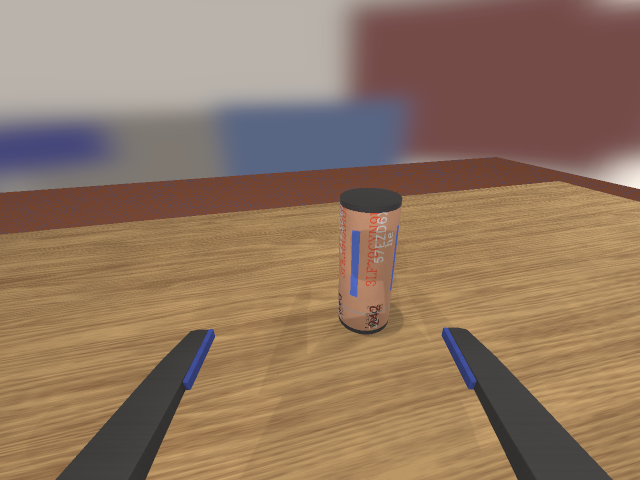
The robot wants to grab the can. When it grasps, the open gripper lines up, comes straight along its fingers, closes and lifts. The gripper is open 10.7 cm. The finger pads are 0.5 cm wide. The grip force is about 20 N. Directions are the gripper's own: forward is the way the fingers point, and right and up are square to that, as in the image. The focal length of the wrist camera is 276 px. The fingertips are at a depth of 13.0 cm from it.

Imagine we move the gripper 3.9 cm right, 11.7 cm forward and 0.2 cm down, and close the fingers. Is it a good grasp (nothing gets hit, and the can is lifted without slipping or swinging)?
No

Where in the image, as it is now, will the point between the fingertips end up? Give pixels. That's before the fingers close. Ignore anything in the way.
[372, 230]
